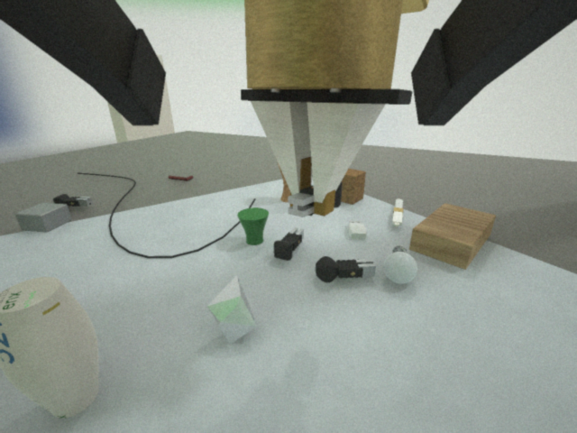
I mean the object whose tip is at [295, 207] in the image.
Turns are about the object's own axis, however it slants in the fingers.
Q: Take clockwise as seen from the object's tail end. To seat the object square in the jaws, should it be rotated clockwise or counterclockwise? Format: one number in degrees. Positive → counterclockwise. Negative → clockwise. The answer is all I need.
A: 2

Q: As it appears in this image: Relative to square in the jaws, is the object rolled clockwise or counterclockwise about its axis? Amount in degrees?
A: 2 deg counterclockwise

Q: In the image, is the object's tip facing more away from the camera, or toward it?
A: toward

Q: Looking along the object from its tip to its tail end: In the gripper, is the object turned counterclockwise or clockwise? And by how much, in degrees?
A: 2 deg counterclockwise
